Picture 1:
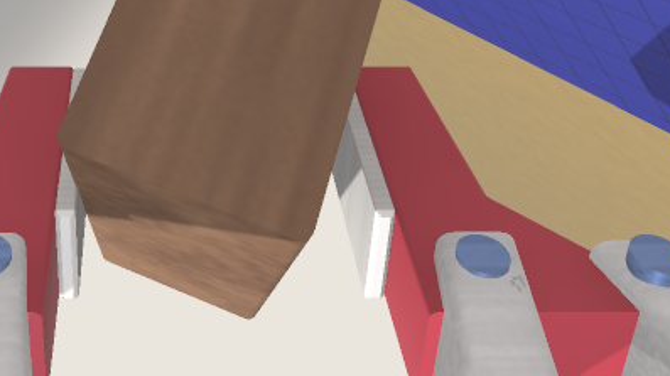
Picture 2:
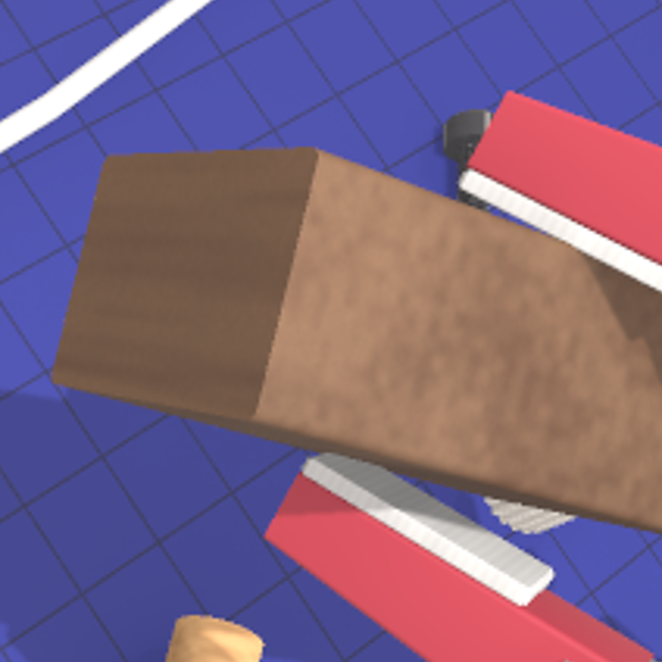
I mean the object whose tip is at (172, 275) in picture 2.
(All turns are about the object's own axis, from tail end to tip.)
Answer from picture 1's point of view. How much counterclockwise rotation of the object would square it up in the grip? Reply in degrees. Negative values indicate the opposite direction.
21

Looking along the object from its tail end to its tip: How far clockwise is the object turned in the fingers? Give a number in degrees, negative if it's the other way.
21

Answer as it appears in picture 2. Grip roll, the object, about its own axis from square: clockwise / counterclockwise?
Counterclockwise
